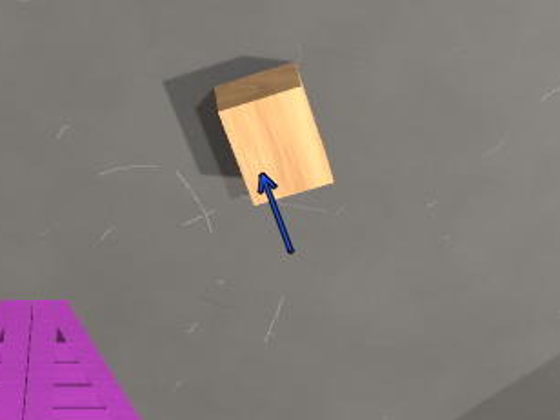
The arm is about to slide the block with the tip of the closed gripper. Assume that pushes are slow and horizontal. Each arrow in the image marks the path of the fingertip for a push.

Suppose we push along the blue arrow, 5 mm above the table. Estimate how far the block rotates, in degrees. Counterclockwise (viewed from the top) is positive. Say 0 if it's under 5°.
-13
